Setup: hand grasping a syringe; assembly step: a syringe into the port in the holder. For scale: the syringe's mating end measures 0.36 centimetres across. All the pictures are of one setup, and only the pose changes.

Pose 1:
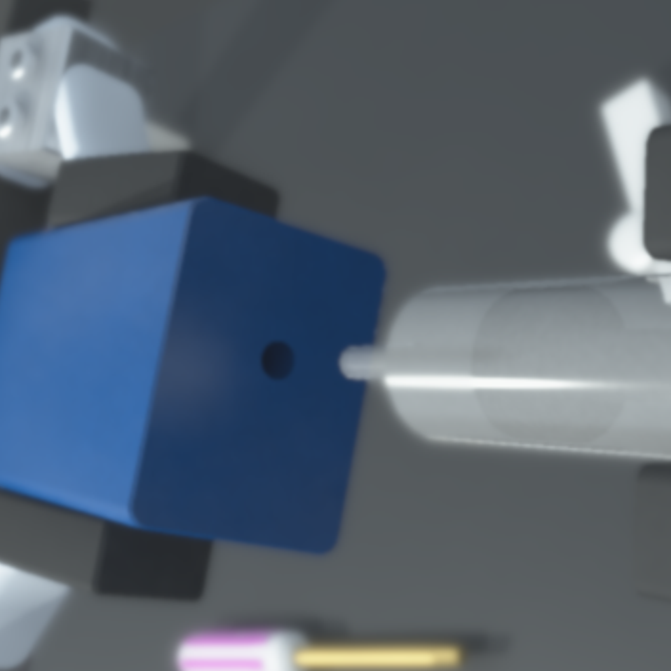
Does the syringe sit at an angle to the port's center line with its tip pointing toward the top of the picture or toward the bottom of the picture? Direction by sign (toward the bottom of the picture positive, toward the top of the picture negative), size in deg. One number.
0

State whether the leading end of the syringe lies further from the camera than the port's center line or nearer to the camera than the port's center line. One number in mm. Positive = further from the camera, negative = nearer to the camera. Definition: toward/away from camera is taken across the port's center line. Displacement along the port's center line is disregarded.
1.0

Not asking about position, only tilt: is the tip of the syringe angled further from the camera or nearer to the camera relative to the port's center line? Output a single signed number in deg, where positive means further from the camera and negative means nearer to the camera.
-5

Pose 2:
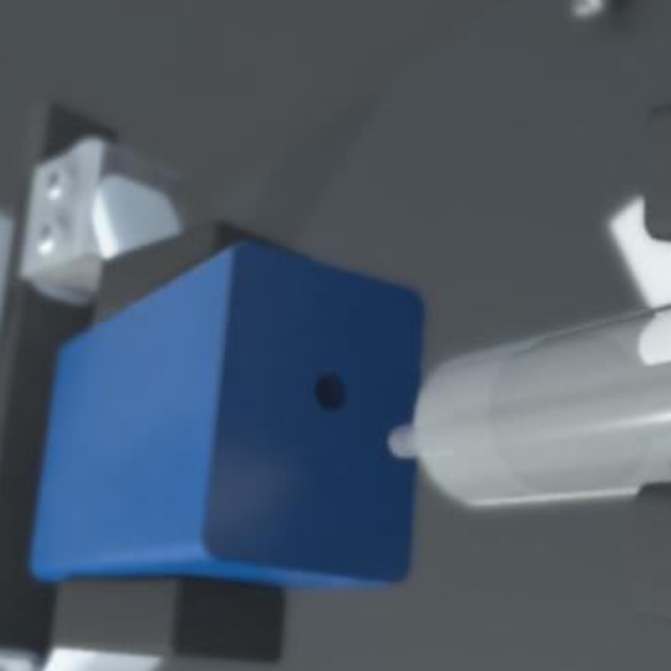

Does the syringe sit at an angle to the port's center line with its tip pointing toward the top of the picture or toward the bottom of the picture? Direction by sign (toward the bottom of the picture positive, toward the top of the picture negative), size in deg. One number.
-2

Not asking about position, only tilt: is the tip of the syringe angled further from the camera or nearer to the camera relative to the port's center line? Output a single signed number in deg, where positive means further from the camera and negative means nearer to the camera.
2

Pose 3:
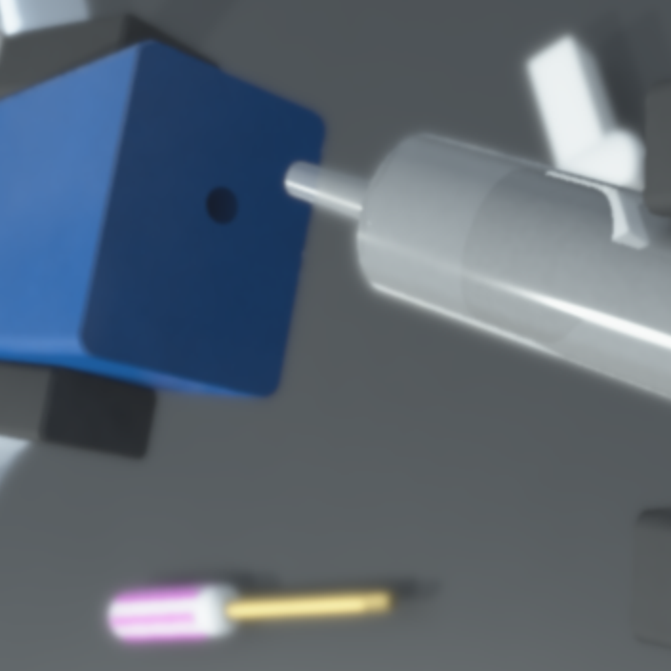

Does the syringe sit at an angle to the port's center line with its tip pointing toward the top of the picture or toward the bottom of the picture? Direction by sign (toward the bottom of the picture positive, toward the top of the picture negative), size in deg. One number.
-21

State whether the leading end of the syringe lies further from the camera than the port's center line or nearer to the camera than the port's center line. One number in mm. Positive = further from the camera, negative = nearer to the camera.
-6.6

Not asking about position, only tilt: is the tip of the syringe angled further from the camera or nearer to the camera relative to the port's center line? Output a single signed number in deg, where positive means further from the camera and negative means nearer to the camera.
-12

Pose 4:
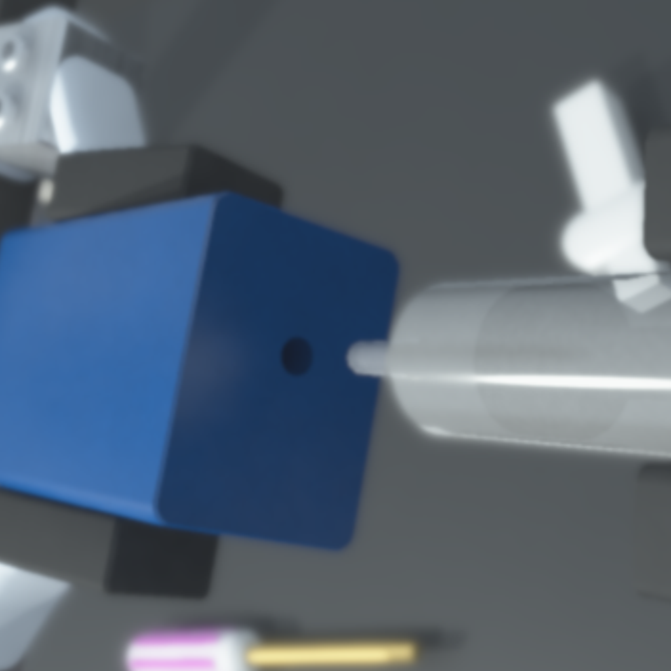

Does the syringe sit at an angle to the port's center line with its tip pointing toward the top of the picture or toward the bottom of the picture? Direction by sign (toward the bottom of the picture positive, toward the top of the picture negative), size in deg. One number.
0

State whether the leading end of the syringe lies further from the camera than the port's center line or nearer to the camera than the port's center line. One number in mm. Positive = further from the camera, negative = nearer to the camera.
0.0

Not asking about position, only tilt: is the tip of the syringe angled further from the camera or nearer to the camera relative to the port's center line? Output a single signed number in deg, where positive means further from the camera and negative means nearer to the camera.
0

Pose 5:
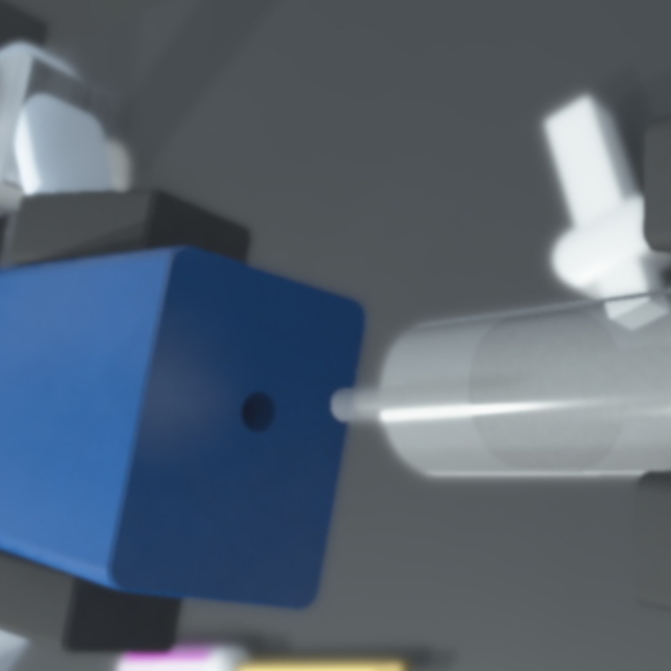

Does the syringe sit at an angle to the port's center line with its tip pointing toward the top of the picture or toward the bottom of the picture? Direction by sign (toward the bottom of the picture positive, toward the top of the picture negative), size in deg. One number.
5

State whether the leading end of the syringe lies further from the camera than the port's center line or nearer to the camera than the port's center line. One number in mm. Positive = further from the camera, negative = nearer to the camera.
2.5

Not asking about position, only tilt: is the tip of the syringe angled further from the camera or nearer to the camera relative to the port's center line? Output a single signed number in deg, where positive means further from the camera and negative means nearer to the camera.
-3
